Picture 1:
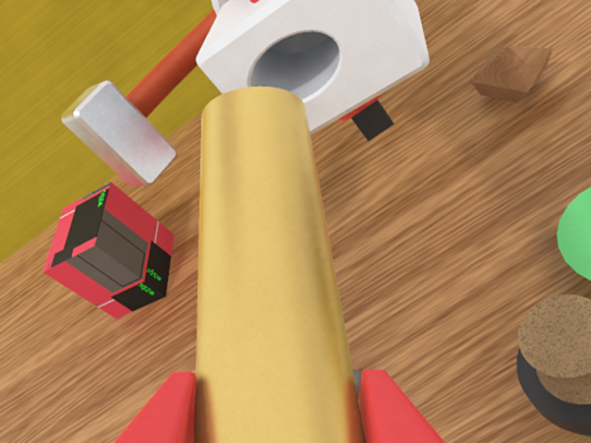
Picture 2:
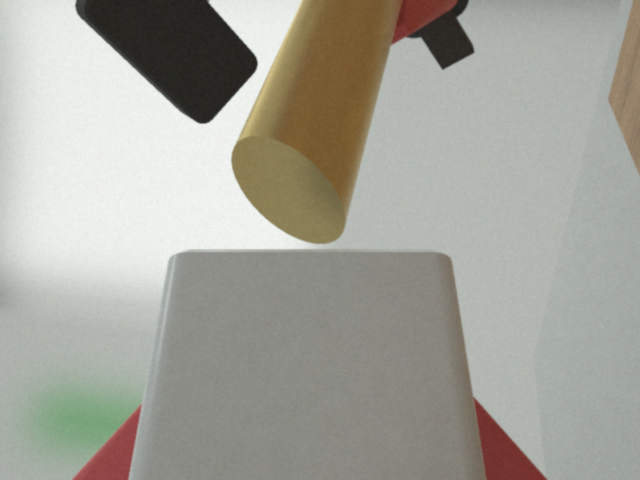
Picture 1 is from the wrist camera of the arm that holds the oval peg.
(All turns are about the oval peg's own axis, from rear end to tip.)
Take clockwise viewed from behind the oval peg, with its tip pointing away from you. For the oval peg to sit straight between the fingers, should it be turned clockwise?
Yes
